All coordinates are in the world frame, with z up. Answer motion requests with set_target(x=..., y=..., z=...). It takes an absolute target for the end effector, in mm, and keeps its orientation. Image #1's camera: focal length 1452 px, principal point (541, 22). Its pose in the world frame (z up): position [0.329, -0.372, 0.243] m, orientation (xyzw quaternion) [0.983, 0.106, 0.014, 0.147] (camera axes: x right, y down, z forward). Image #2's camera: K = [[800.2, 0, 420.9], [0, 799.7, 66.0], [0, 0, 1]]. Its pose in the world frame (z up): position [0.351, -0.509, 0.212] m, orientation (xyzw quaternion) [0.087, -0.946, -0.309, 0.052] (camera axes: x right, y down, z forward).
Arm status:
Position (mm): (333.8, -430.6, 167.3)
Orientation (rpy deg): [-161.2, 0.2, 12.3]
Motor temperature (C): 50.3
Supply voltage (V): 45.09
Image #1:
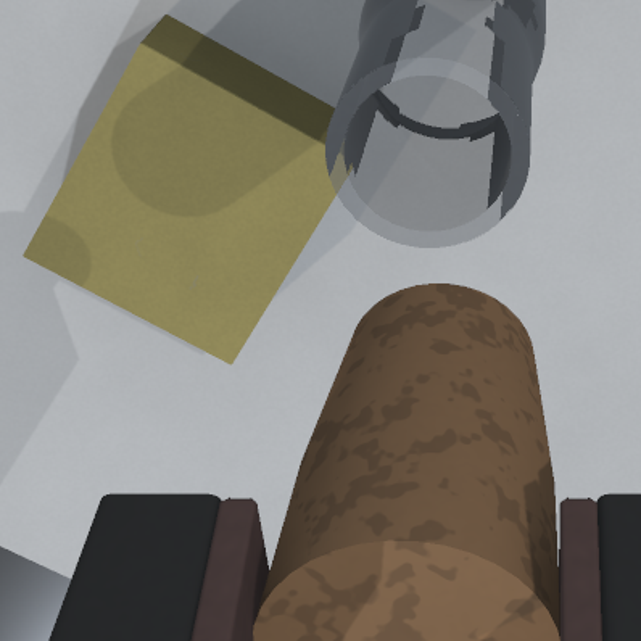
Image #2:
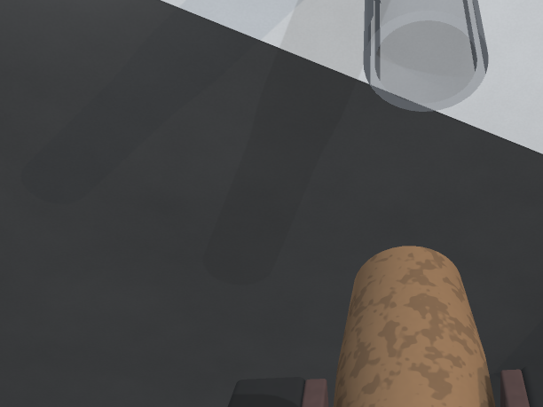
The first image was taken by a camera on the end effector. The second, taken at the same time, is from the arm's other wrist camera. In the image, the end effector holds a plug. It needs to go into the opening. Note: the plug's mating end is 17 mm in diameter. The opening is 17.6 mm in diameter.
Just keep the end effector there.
set_target(x=333.8, y=-430.6, z=167.3)
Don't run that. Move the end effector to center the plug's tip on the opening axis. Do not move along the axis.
set_target(x=329.7, y=-433.6, z=167.3)
